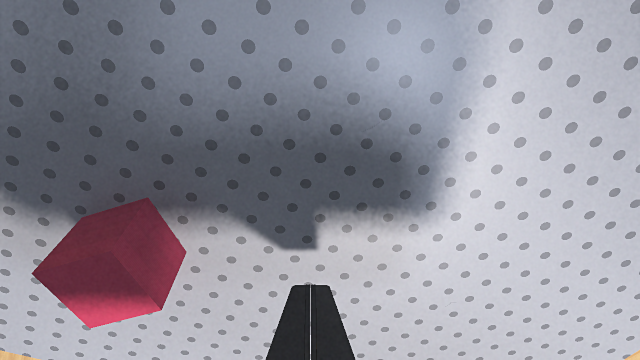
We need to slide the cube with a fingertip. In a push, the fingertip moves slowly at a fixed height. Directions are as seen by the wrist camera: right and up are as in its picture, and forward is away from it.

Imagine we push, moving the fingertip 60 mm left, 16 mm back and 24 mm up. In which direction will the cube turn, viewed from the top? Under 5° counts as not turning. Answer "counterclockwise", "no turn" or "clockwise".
counterclockwise
